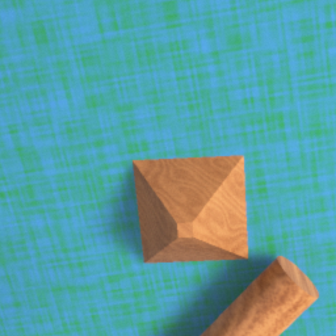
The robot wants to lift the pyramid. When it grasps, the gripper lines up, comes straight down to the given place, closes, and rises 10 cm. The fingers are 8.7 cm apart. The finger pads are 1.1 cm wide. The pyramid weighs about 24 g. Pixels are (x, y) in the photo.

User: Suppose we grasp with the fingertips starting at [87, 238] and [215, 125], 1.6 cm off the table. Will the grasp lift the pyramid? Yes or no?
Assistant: No
